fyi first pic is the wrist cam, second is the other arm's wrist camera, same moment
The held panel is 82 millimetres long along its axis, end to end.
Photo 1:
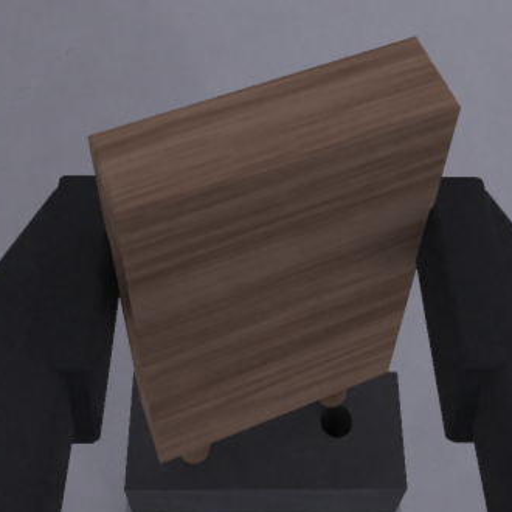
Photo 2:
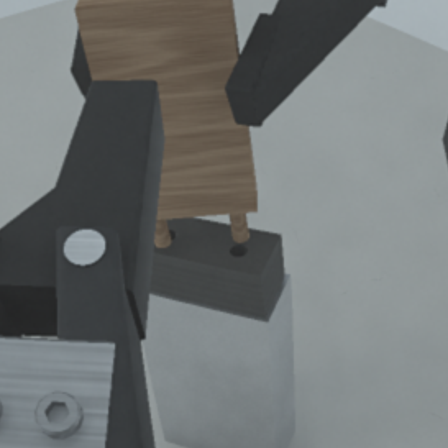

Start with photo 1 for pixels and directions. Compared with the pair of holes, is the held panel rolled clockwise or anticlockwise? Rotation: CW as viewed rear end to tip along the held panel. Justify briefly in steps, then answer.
Across its tip, its midline runs from (179, 454) to (343, 387)
Matched to the pair of holes, that would run from (175, 420) to (351, 419)
So it's rolled about 21° anticlockwise
Answer: anticlockwise
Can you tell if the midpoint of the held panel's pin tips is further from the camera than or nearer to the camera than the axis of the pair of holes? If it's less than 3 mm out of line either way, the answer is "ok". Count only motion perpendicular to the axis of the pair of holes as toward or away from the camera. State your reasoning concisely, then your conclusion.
Photo 1: tip at (263, 420), pair of holes at (263, 421)
Photo 2: tip at (202, 240), pair of holes at (202, 243)
Let g be the gap along the axis, d the offset away from photo 1's camera, and s the offset to the right in photo 1
s ≈ 0.0 mm
In photo 1 it looks 0.2 mm out along the axis: 0.28 g + 0.96 d = 0.2
In photo 2 it looks 0.7 mm out along the axis: 0.73 g - 0.56 d + 0.39 s = 0.7
Solving: g = 0.9 mm, d = -0.1 mm
Answer: ok
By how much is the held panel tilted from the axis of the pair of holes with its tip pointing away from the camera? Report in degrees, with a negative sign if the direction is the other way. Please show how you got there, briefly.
If it were straight, the held panel would be seen about 17° from end-on
It's seen about 19° from end-on
Its rear end leans 19 - 17 = 2° further from the camera, so its tip points nearer to the camera
Answer: -2
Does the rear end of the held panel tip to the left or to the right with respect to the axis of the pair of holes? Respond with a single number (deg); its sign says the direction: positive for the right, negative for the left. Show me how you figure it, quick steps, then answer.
Tip at (263, 420)
50 mm back along its center line: (270, 272)
If it were straight, that would be at (272, 291)
The difference has a component of 3.1 px to the left
At about 8.3 px/mm, that's 3.1 / 8.3 = 0.4 mm
Its rear end leans asin(0.4 / 50) = 0° that way
Answer: 0
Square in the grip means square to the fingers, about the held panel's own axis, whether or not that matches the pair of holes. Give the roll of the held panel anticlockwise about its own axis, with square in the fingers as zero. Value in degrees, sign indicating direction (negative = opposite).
21
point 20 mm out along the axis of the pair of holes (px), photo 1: (266, 378)
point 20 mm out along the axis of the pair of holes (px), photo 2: (193, 191)
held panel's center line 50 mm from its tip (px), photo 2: (174, 102)
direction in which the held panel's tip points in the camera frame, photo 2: [0.10, 0.78, 0.62]
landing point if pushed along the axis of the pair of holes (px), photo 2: (202, 243)
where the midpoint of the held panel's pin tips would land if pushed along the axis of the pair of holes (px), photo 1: (263, 421)
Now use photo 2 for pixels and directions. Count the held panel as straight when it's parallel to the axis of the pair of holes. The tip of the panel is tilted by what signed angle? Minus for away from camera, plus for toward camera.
-2°
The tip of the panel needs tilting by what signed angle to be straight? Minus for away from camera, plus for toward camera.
+2°
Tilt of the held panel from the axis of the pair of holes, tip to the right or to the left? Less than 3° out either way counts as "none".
none
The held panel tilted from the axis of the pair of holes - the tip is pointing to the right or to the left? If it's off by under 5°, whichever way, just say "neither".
neither
